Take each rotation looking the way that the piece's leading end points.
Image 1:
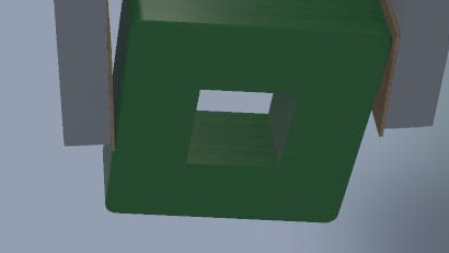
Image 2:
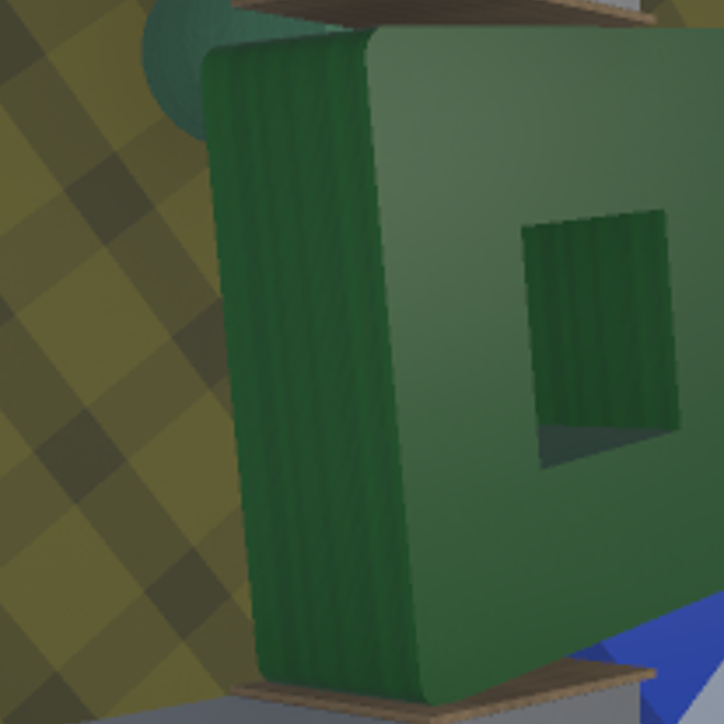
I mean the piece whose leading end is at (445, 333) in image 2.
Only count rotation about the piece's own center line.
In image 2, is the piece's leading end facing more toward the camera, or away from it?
away
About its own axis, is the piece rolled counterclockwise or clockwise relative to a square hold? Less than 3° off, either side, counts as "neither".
counterclockwise
